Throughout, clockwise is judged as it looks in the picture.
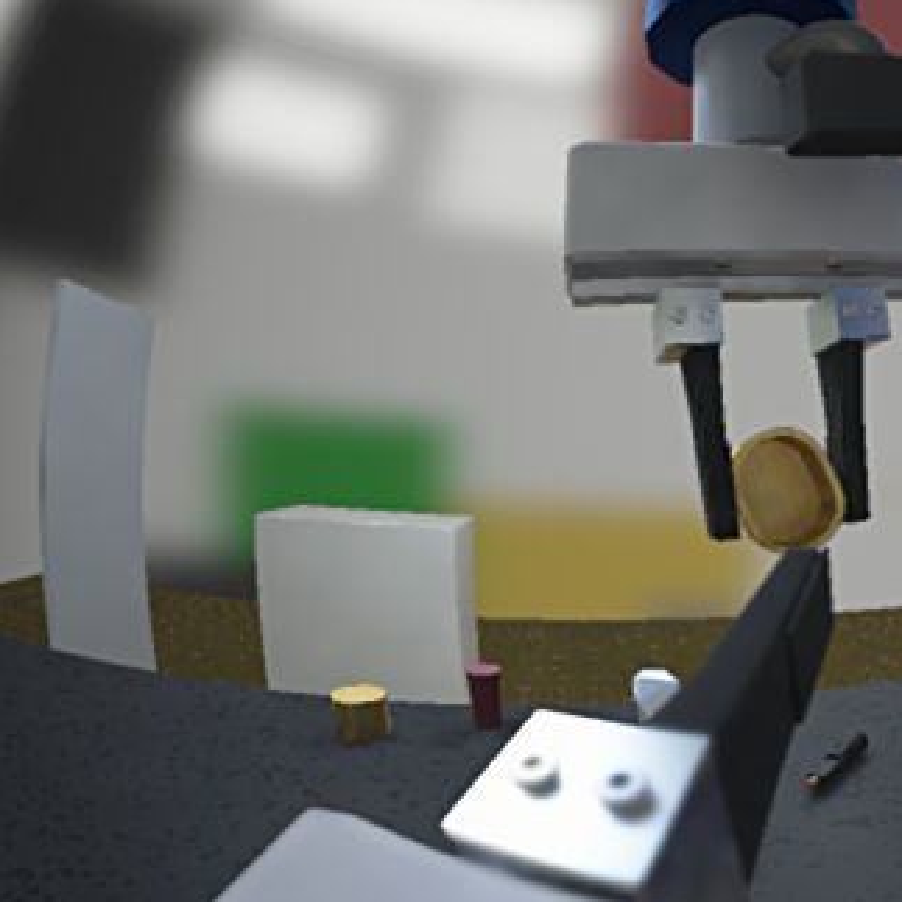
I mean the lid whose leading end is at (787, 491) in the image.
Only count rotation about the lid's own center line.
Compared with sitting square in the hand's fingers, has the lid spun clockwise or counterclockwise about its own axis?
Counterclockwise
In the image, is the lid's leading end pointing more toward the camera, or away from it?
Toward
